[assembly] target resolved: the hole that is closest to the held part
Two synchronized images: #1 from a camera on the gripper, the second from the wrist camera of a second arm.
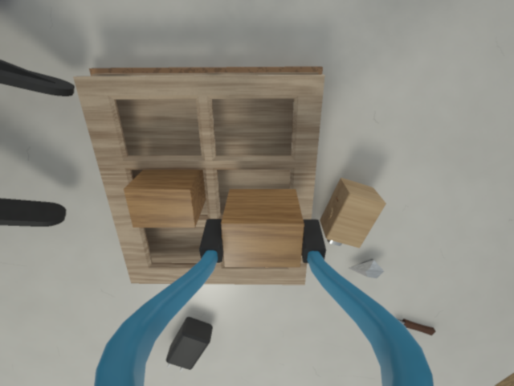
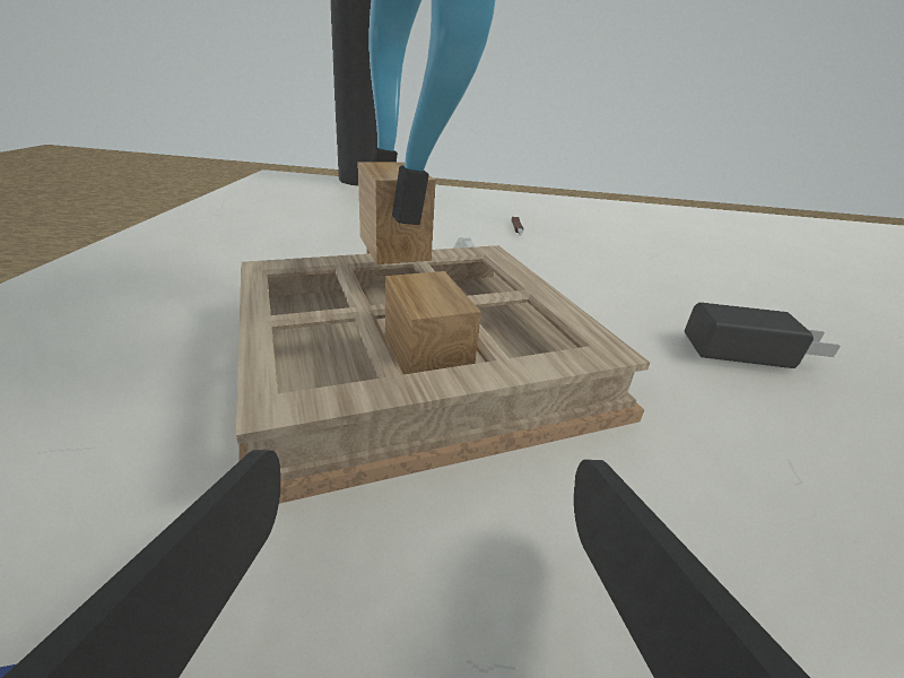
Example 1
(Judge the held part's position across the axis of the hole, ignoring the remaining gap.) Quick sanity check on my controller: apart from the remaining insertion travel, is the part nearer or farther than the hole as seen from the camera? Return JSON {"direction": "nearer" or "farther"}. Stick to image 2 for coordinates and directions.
{"direction": "farther"}
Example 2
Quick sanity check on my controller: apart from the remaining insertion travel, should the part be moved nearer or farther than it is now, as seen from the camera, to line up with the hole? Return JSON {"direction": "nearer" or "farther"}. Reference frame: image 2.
{"direction": "nearer"}
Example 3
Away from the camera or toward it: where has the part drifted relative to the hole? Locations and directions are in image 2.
Away from it
